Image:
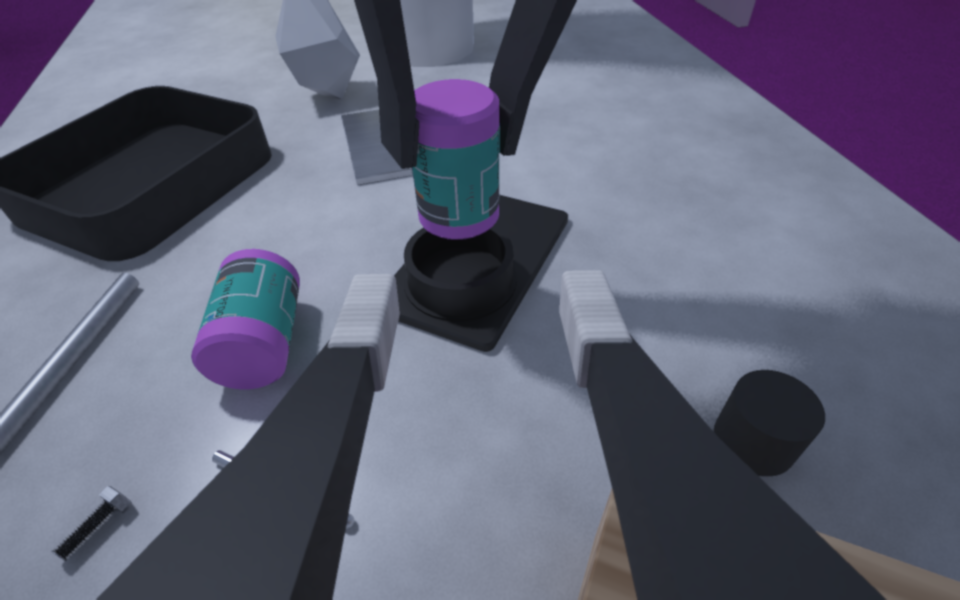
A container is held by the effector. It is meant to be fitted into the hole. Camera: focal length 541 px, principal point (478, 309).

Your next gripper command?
It's lined up and straight, so slide it straight in.

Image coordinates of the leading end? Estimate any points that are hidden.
(458, 216)

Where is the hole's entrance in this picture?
(458, 251)

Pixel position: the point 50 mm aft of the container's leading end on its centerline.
(451, 101)

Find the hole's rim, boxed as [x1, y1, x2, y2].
[411, 222, 505, 283]

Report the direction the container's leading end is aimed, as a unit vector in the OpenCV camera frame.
[0.03, 0.69, 0.72]

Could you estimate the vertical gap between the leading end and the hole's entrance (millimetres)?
18.3 mm

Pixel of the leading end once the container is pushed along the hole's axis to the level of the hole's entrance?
(461, 250)

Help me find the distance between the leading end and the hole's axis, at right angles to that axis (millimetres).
1.3 mm
